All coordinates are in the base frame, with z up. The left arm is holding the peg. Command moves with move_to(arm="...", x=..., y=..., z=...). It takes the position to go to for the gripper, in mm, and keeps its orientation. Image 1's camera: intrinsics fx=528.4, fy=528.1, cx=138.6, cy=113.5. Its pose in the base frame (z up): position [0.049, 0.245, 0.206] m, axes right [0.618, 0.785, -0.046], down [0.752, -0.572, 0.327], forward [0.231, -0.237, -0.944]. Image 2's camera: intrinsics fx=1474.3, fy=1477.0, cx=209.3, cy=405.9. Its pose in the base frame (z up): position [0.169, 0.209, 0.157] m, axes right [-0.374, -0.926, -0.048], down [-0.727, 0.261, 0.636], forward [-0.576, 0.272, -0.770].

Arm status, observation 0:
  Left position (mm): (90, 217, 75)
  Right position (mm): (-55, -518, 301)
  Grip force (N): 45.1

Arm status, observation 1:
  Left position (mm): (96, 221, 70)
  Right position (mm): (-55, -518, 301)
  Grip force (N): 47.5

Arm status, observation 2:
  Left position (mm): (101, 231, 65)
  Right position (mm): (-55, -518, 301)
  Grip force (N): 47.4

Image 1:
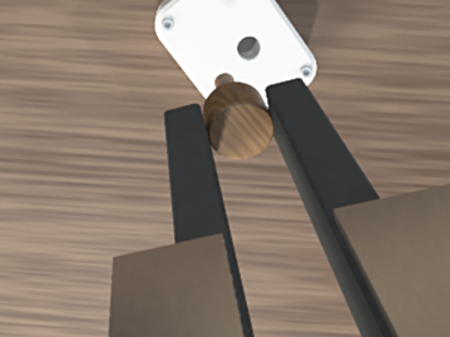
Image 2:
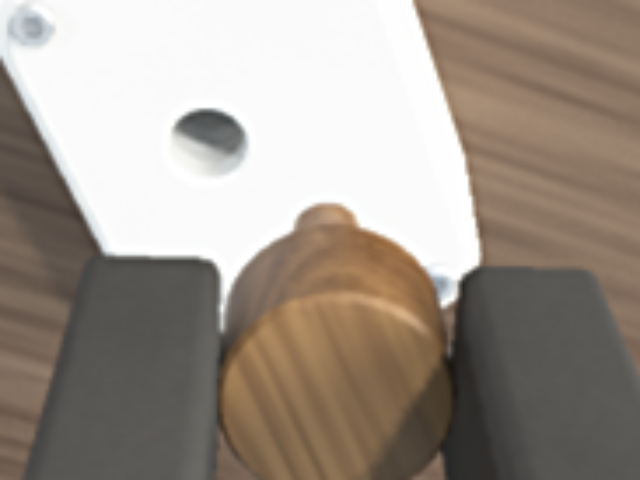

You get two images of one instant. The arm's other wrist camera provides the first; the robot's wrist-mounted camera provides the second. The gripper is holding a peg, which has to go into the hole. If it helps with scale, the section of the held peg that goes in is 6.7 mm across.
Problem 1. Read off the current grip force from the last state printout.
47.4 N

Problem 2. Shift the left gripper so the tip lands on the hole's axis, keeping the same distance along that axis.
move_to(arm="left", x=102, y=244, z=65)

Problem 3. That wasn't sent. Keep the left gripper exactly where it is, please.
move_to(arm="left", x=101, y=231, z=65)
